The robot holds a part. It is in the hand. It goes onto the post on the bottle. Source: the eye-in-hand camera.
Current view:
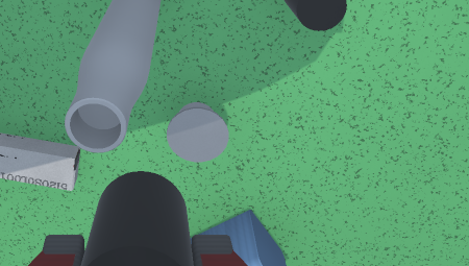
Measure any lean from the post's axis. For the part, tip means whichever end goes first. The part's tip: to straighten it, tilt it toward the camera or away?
Toward, by 14°.
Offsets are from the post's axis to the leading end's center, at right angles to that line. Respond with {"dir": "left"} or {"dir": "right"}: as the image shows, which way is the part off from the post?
{"dir": "right"}
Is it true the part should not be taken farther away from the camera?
Yes
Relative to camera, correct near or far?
Near
